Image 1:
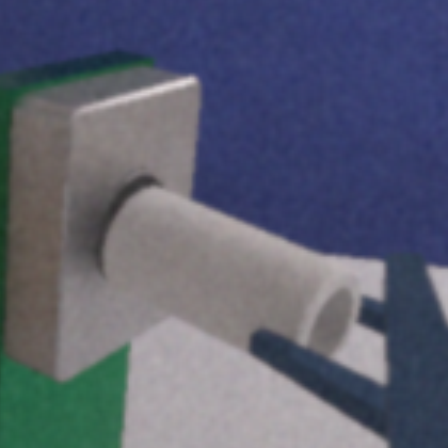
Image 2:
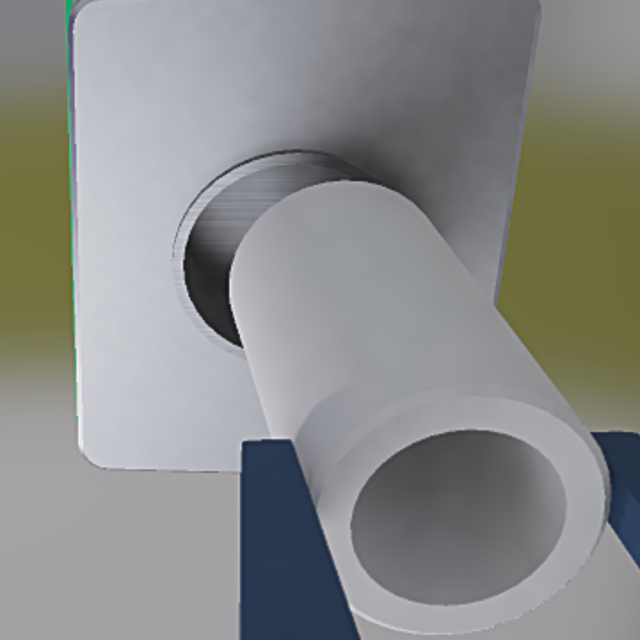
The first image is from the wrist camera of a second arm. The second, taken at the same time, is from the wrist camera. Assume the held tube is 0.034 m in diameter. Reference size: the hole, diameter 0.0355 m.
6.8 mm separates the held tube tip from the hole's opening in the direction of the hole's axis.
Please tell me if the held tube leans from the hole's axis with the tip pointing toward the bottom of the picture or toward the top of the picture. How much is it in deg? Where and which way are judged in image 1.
4.9° up
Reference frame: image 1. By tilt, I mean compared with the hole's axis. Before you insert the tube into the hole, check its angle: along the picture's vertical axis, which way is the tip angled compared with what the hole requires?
Up
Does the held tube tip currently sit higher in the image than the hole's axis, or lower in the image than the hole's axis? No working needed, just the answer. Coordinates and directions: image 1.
lower
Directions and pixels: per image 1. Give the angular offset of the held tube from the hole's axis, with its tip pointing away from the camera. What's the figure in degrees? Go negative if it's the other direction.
3.6
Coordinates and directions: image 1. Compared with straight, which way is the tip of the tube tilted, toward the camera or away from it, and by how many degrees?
Away from the camera, 3.6°
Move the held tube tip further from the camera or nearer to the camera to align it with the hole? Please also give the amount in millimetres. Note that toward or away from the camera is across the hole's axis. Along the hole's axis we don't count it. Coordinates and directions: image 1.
6 mm further
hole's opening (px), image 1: (135,226)
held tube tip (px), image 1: (140,238)
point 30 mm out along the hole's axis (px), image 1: (214,253)
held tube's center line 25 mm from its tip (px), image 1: (202,267)
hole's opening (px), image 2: (290,264)
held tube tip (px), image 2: (335,281)
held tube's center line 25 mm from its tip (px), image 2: (370,349)
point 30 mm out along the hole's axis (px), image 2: (304,351)
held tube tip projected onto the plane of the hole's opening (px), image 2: (331,263)
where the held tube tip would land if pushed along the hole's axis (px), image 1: (123,232)
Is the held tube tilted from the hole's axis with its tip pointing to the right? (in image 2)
no
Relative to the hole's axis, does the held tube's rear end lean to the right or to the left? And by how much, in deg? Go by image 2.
5.9° right
